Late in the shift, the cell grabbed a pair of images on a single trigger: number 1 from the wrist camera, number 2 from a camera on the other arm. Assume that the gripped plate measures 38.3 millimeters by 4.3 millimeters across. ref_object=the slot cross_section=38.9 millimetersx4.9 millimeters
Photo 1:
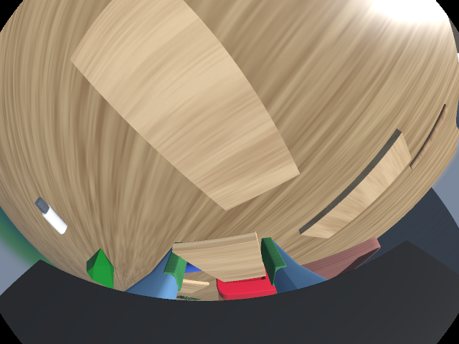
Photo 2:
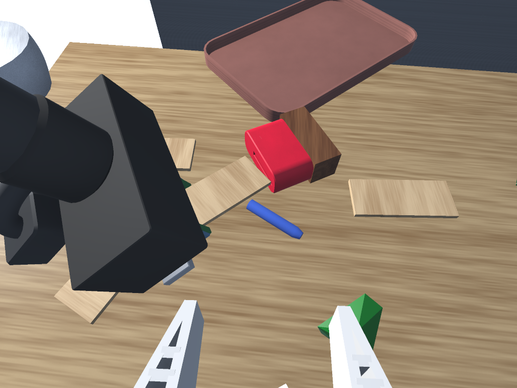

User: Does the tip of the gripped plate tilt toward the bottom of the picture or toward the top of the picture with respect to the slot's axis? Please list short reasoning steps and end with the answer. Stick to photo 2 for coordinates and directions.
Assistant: Tip at (257, 169)
50 mm back along its center line: (212, 196)
If it were straight, that would be at (207, 188)
The difference has a component of 9.0 px toward the bottom of the picture
At about 1.14 px/mm, that's 9.0 / 1.14 = 7.9 mm
Its back end leans asin(7.9 / 50) = 9° that way, so its tip points toward the top of the picture
Answer: up
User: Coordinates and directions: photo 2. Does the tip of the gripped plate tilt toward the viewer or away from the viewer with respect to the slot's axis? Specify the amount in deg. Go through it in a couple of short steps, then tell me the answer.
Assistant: If it were straight, the gripped plate would be seen about 75° from end-on
It's seen about 64° from end-on
Its back end leans 75 - 64 = 11° toward the viewer, so its tip points away from the viewer
Answer: away, 11°
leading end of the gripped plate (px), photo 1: (244, 277)
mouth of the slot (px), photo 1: (244, 278)
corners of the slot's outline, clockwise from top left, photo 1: (223, 277), (264, 273), (265, 278), (223, 282)
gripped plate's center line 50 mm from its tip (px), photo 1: (232, 265)
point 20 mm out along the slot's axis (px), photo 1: (246, 273)
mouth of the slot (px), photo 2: (262, 168)
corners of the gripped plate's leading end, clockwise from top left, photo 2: (245, 155), (271, 181), (270, 184), (245, 158)
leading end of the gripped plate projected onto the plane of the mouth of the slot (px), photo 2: (262, 168)
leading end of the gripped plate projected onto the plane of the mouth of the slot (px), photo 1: (244, 278)
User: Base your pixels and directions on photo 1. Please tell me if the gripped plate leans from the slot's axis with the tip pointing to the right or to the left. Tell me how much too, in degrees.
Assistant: right, 13°
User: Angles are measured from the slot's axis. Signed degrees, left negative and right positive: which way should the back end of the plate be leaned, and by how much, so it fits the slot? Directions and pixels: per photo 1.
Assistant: +13°
